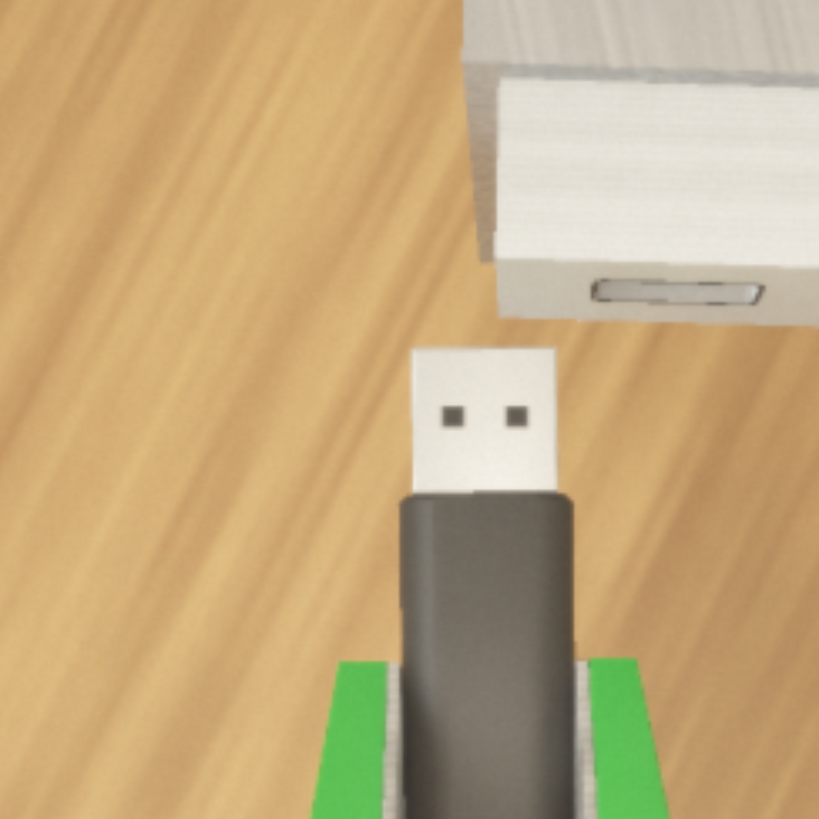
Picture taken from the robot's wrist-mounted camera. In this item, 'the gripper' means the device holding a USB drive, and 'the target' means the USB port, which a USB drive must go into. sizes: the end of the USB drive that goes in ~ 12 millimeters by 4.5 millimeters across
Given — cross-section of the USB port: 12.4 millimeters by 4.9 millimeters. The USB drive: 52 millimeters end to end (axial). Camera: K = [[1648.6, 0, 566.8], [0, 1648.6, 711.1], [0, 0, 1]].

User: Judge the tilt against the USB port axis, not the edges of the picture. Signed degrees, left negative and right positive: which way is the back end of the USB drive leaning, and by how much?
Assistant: +1.9°
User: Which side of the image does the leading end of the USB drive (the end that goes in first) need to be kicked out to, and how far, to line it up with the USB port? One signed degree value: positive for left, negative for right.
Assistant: -1.9°
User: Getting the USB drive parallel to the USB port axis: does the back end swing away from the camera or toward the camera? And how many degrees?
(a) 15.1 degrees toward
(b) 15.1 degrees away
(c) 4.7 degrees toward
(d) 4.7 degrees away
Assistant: c
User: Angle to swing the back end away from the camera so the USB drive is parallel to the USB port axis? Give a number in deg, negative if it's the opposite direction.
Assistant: -4.7
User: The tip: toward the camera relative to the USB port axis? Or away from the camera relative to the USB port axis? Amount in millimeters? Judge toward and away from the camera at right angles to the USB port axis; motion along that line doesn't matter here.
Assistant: 9.1 mm away
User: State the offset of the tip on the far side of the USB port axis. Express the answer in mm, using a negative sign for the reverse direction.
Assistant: 9.1
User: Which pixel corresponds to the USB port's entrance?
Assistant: (676, 292)
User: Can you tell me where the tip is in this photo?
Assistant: (484, 351)
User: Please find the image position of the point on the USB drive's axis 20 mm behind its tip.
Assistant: (487, 591)
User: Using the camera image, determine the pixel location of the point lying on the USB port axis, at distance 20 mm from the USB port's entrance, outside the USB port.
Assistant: (671, 548)
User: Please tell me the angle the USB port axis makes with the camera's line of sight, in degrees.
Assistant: 73.8
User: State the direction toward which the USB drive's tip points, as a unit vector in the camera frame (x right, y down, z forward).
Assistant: [-0.01, -1.00, -0.05]
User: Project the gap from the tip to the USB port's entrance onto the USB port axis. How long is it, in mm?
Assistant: 2.7 mm
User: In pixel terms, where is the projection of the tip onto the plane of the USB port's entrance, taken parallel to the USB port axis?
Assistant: (484, 319)
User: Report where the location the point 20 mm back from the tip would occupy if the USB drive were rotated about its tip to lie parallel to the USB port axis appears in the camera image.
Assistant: (478, 590)
